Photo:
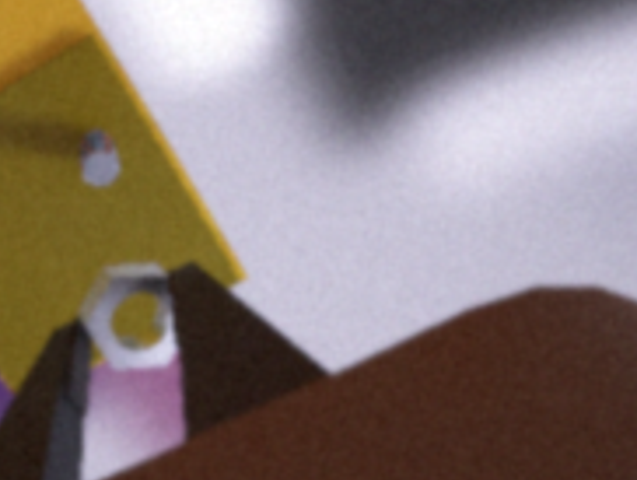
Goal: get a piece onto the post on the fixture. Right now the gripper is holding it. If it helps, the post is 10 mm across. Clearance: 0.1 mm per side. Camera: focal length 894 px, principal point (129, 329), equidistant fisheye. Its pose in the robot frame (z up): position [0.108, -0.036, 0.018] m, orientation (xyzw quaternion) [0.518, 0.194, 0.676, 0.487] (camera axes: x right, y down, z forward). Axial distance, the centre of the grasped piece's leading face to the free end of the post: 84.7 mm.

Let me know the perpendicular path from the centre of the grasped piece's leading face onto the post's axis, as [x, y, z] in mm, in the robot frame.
[0.1, 0.8, -4.3]

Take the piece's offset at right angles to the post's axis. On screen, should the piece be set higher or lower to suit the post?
higher

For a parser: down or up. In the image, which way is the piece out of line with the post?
down

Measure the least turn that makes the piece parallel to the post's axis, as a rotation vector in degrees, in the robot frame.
[0, 2, 11]

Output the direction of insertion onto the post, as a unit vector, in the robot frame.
[1.00, -0.10, 0.00]

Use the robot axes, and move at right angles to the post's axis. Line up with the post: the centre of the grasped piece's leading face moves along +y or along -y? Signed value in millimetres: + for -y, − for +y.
-0.8

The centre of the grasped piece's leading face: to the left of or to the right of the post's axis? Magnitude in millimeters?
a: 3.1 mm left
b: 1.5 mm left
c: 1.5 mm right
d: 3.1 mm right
c

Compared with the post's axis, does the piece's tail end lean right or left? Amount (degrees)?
right, 8°
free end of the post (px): (100, 168)
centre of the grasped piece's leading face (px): (129, 308)
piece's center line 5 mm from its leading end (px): (135, 316)
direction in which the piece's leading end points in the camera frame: [-0.22, -0.29, 0.93]
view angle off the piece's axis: 20°
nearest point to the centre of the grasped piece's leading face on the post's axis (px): (120, 287)
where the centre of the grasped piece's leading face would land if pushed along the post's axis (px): (106, 183)
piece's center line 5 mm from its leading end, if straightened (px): (131, 320)
